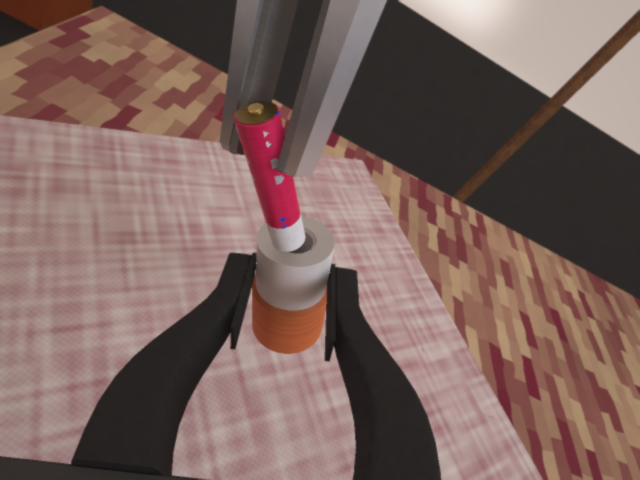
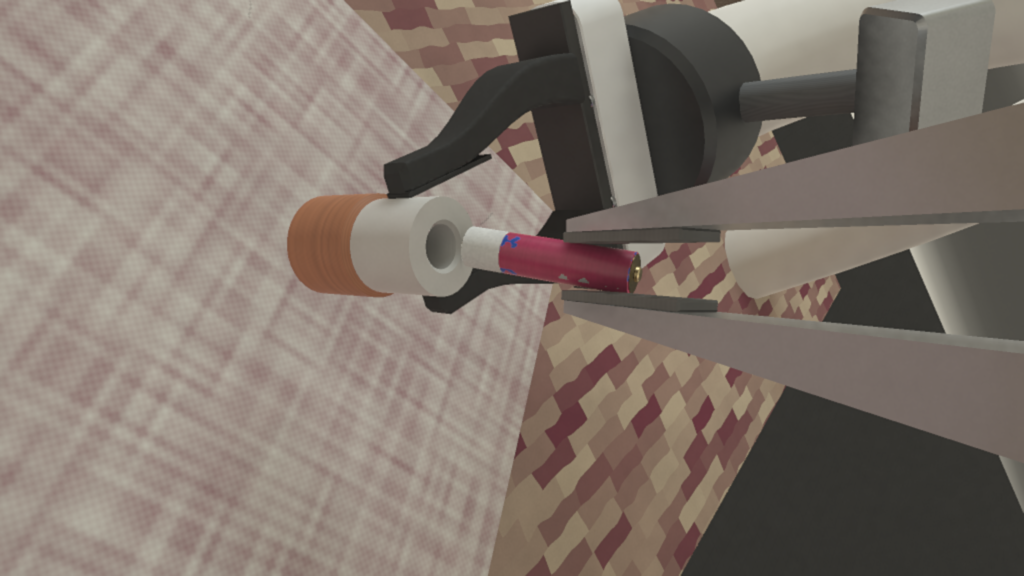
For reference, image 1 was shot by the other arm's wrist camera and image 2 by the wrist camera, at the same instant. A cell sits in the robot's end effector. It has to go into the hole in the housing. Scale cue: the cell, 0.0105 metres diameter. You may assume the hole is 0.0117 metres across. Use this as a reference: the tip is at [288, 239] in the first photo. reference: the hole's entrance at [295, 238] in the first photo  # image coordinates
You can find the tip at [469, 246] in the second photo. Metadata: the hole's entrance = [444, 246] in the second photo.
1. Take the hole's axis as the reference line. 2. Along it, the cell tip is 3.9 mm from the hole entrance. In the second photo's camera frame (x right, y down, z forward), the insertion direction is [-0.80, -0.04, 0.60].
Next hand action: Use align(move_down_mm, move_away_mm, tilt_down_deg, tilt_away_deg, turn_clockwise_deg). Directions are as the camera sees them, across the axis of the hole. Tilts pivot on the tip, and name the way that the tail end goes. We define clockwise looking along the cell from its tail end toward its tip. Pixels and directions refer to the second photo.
align(0.1, -5.5, -8, -13, 0)
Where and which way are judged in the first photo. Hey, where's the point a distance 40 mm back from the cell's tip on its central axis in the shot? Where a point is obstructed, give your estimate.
[260, 127]
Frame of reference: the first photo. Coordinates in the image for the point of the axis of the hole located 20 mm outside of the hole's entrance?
[301, 188]
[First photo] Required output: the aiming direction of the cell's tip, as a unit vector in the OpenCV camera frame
[0.11, 0.65, 0.75]
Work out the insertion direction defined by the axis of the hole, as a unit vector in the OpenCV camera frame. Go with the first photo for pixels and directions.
[-0.11, 0.75, 0.66]
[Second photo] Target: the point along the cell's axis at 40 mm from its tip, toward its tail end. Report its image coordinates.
[618, 271]
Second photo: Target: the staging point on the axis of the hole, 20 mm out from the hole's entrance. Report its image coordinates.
[506, 247]
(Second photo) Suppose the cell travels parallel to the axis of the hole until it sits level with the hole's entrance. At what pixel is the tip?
[458, 246]
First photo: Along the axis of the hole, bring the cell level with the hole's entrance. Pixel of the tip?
[288, 248]
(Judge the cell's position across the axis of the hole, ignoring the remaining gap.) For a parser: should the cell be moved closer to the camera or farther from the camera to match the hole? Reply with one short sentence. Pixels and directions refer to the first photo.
It should be moved farther from the camera.
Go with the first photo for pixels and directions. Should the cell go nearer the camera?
No
